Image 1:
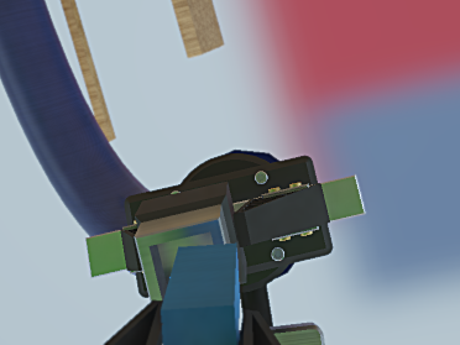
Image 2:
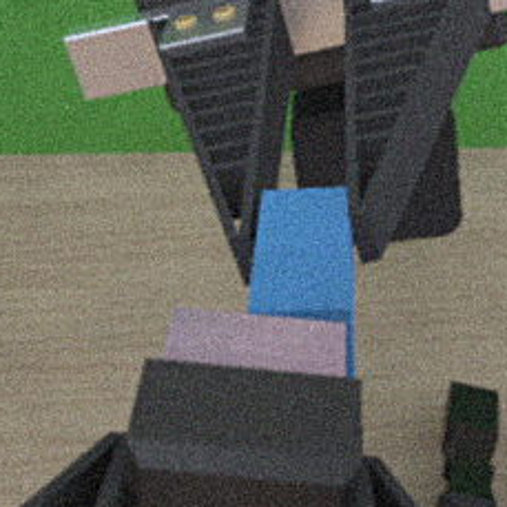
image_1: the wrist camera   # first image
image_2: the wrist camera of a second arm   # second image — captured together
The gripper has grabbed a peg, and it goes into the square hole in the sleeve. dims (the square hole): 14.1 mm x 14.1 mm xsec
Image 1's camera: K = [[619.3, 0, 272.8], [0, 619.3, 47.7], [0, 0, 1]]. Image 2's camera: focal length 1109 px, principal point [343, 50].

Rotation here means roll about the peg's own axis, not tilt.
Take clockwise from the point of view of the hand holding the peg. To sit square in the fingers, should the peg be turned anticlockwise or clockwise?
clockwise
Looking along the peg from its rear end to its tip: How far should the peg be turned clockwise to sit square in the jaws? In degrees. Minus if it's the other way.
11
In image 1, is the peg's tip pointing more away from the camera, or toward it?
away
